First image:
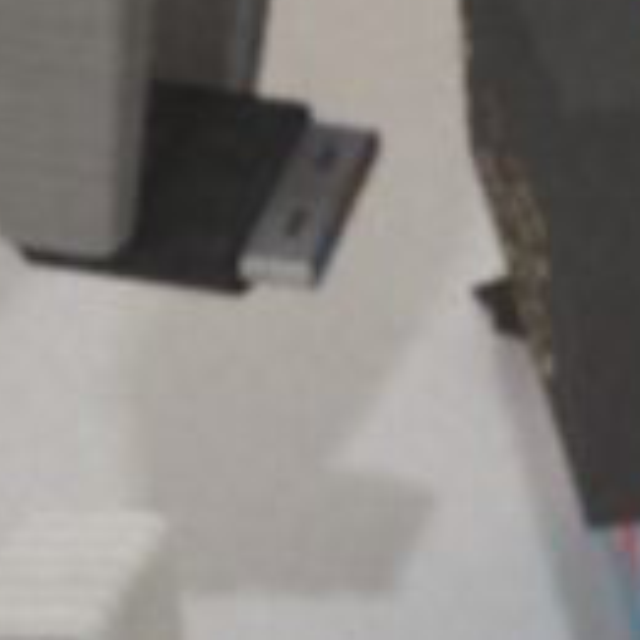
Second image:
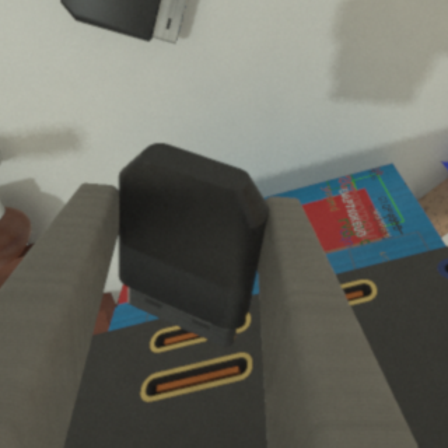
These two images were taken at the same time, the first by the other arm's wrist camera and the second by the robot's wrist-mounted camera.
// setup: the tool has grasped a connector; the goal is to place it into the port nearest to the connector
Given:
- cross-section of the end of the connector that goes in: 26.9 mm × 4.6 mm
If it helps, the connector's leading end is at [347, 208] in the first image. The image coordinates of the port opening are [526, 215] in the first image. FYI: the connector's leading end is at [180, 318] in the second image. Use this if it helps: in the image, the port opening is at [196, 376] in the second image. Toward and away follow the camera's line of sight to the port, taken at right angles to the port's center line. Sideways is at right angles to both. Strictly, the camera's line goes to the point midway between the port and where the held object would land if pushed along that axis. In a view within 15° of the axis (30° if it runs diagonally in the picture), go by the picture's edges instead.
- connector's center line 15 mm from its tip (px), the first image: [234, 191]
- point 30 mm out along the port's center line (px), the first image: [284, 238]
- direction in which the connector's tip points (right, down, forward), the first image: [0.98, 0.15, -0.11]
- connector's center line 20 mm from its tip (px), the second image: [186, 254]
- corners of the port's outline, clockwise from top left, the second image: [147, 379], [247, 355], [248, 373], [144, 398]
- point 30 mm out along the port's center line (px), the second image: [152, 291]
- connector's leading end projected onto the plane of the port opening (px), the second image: [210, 378]
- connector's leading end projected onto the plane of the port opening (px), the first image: [521, 192]
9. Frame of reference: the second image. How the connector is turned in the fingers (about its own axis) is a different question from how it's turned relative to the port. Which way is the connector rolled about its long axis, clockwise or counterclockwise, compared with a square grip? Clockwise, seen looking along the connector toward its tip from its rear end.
clockwise
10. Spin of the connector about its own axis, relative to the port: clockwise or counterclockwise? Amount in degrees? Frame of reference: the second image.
23° clockwise
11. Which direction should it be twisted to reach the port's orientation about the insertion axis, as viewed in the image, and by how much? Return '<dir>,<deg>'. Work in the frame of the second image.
counterclockwise,23
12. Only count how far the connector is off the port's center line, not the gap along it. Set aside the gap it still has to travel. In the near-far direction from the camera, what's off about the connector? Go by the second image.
It's too near the camera.
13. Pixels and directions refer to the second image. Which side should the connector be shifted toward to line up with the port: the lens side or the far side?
the far side
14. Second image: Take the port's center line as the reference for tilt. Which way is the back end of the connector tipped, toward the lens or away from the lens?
Toward the lens
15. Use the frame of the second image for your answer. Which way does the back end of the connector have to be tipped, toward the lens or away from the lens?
Away from the lens
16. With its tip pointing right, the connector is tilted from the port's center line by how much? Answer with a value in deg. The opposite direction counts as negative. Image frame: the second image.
-19
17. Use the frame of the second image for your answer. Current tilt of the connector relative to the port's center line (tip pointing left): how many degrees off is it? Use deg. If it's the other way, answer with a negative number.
+19
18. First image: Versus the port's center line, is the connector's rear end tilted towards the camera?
no
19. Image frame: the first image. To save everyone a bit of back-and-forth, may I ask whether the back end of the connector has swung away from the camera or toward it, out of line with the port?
Away
